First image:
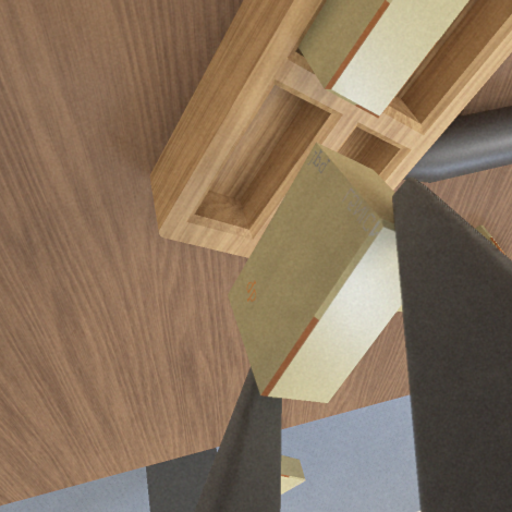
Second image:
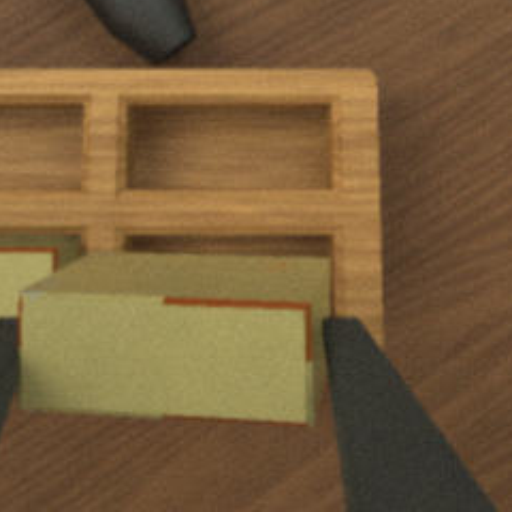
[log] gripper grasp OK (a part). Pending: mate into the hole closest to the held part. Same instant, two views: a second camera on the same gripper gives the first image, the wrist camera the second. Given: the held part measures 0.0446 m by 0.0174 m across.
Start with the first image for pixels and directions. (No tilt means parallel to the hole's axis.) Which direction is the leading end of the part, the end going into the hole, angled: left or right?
left
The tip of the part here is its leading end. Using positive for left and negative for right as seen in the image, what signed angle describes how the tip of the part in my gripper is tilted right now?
5°
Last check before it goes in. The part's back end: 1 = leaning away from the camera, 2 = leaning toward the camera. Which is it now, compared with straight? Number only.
2
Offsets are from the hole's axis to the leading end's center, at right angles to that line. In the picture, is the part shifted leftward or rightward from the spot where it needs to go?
It's shifted rightward.
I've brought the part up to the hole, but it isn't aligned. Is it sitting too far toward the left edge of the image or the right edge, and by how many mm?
The right edge, 2.6 mm
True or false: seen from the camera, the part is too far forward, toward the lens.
True
